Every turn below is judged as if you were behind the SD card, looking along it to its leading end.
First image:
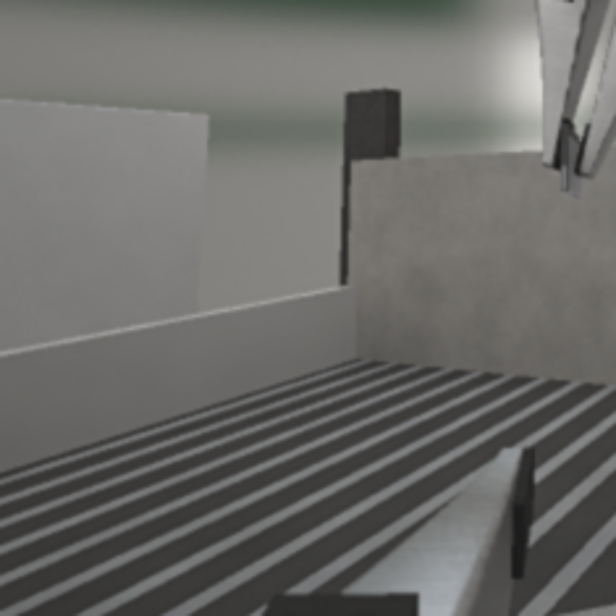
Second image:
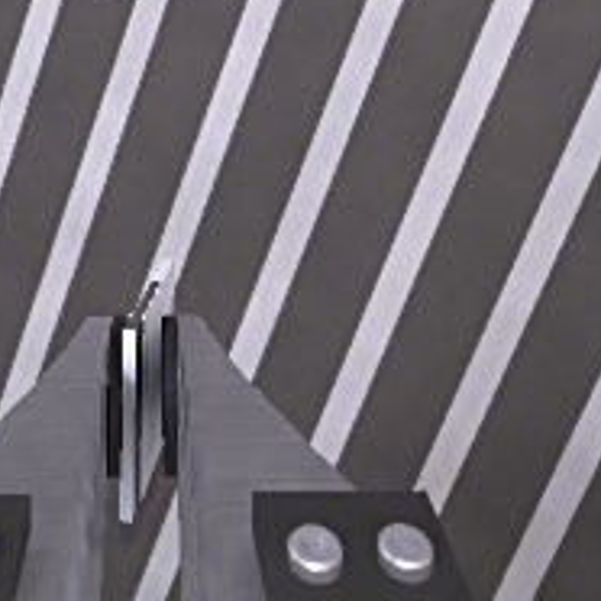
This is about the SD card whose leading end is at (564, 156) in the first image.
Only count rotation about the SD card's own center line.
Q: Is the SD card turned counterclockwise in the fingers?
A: No
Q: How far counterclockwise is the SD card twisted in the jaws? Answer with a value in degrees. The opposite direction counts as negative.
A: -15
